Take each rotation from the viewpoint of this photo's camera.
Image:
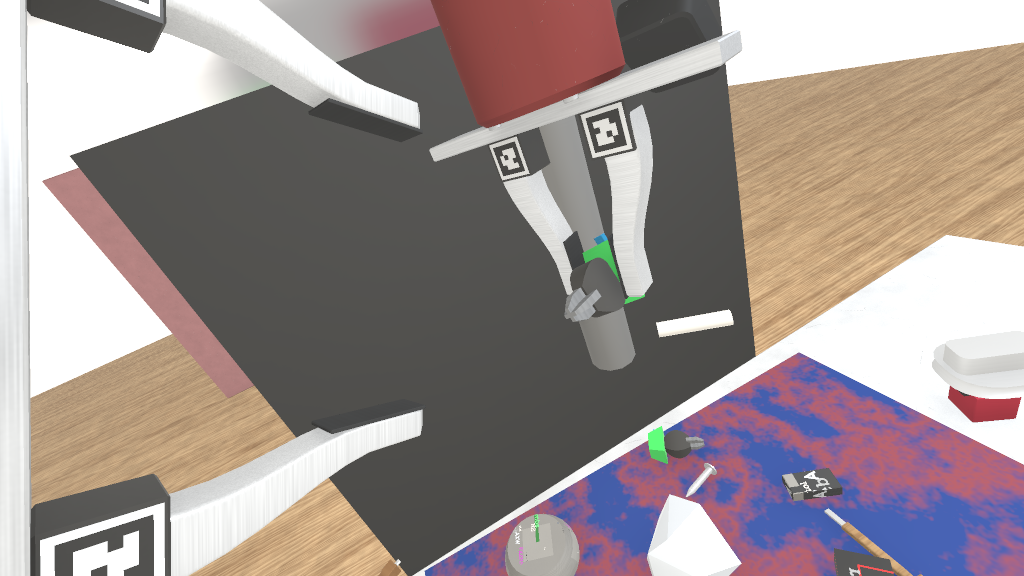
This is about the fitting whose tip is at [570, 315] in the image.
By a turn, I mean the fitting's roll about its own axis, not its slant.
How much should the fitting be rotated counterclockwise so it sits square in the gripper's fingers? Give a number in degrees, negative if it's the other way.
-21
